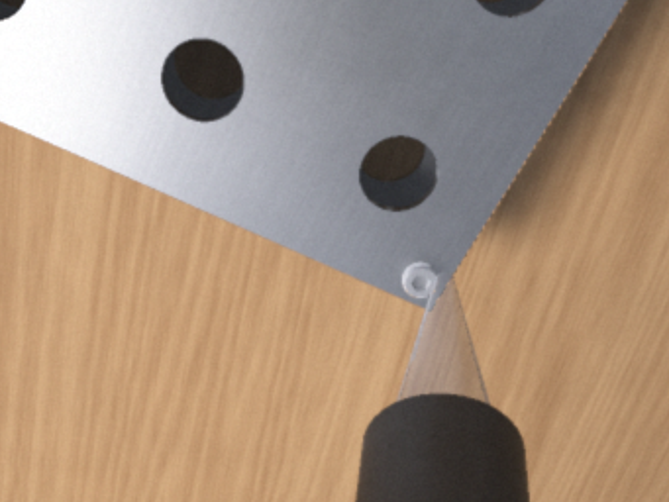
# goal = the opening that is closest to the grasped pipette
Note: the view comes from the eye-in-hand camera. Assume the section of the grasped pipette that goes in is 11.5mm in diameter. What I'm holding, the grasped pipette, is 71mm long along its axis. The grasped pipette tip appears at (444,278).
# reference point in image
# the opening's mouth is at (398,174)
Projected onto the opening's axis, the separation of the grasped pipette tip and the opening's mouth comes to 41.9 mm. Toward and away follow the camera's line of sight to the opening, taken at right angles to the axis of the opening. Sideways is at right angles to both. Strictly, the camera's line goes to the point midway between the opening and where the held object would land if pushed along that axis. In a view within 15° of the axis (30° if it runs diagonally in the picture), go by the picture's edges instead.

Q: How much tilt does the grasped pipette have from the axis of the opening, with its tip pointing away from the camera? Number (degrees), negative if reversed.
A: -6
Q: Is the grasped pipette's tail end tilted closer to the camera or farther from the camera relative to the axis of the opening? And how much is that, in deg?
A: 6 degrees farther
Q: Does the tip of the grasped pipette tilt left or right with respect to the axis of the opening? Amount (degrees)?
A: 11 degrees right
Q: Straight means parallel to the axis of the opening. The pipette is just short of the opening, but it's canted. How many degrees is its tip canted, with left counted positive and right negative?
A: -11°
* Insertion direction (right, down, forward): [0.00, -0.46, 0.89]
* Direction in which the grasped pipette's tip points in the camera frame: [0.14, -0.60, 0.79]
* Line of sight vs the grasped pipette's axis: 36 degrees
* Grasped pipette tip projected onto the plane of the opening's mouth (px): (408,172)
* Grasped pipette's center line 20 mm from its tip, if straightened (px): (473,361)
